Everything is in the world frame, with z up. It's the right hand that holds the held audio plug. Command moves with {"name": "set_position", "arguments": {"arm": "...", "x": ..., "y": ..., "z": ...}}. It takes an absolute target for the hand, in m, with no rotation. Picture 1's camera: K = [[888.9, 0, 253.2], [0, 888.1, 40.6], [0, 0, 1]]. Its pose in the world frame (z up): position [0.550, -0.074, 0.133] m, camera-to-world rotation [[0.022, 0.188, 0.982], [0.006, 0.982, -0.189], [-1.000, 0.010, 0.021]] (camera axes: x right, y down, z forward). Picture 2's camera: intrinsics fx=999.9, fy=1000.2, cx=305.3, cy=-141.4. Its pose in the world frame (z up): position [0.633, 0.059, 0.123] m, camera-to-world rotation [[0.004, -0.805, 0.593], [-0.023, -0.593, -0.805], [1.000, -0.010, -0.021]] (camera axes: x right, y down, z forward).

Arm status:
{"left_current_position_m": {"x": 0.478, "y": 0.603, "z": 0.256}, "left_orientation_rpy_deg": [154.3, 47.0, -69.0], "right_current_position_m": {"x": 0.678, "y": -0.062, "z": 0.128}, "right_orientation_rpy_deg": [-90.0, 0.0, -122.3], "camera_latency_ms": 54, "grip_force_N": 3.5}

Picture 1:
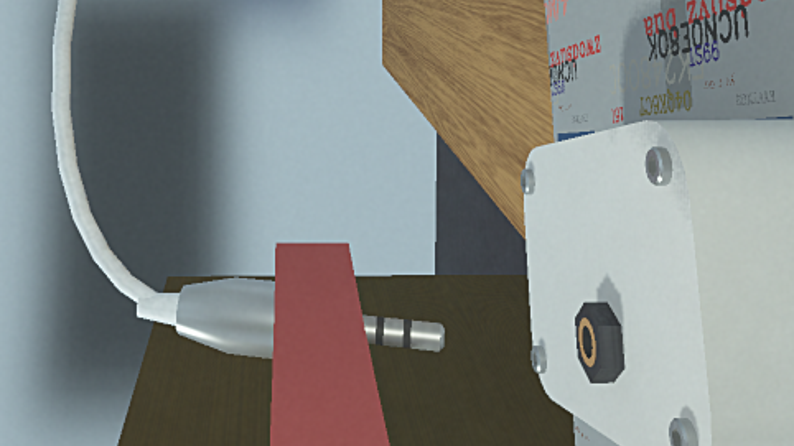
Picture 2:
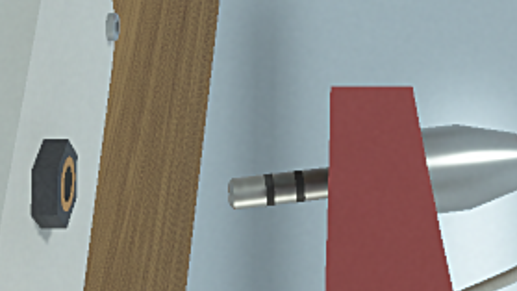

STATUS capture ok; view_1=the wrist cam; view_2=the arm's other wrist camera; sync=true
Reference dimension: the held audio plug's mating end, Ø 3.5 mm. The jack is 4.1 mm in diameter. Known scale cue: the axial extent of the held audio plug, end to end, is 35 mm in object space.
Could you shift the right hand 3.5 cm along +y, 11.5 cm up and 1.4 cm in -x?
{"name": "set_position", "arguments": {"arm": "right", "x": 0.664, "y": -0.027, "z": 0.243}}
